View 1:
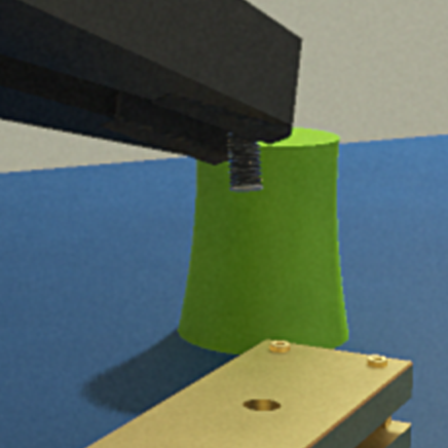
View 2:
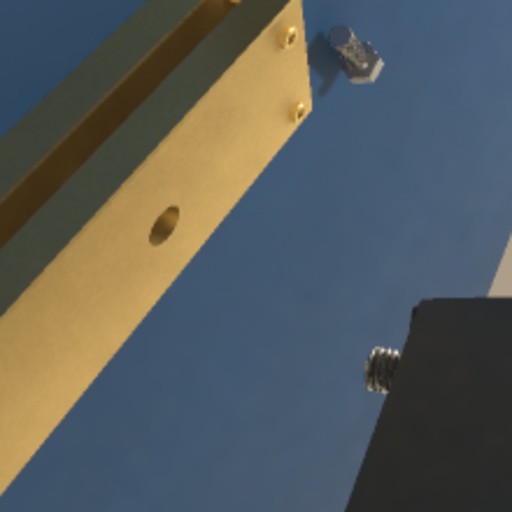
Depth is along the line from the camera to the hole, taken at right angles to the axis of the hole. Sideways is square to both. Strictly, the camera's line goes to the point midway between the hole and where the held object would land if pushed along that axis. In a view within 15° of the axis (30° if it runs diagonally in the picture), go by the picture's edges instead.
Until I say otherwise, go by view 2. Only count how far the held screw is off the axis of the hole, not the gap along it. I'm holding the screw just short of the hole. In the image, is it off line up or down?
down
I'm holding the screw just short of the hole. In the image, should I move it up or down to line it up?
up
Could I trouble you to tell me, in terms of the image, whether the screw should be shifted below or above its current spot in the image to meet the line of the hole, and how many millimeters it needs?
Above, 3.1 mm
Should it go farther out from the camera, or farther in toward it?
Farther out from the camera, 3.3 mm.
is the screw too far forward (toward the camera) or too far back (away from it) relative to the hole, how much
too far forward, 3.3 mm
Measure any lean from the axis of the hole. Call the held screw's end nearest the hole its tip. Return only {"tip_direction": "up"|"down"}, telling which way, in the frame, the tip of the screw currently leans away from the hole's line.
{"tip_direction": "down"}
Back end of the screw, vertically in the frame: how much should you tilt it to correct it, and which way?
16.6°, down
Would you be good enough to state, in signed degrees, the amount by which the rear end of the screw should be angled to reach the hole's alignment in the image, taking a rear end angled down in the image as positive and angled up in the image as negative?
+16.6°
